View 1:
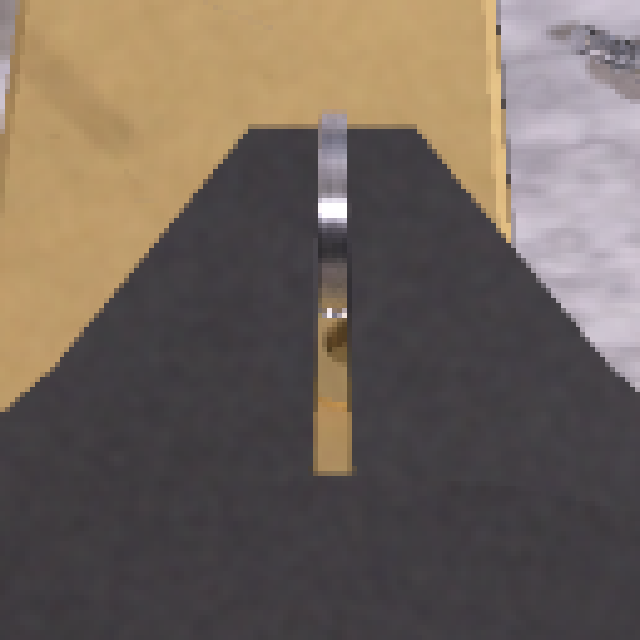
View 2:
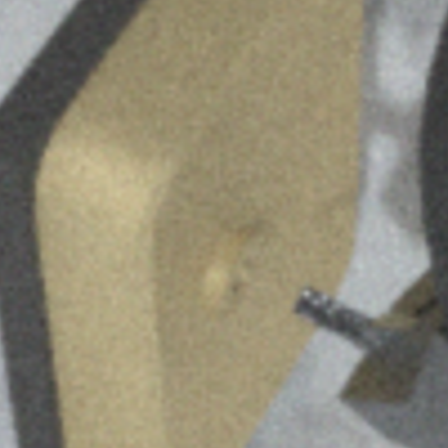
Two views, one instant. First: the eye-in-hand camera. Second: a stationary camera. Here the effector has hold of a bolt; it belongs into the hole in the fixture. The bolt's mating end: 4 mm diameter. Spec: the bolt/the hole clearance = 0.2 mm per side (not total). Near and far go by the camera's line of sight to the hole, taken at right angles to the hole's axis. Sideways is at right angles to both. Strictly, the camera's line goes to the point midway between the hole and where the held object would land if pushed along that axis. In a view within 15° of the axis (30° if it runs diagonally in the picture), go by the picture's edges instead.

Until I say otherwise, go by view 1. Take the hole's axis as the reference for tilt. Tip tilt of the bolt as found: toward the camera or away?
As found, the tip is tilted 5° toward the camera.
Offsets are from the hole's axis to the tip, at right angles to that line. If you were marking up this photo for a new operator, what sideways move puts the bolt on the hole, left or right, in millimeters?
Right, 1.5 mm
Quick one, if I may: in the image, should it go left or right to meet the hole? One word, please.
right
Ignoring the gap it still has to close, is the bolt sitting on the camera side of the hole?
No
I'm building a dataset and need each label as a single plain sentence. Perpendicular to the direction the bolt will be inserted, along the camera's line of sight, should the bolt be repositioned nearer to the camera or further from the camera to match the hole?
It should be repositioned nearer to the camera.
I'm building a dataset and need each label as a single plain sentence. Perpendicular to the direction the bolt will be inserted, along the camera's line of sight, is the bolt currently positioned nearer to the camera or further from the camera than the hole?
It is positioned further from the camera.
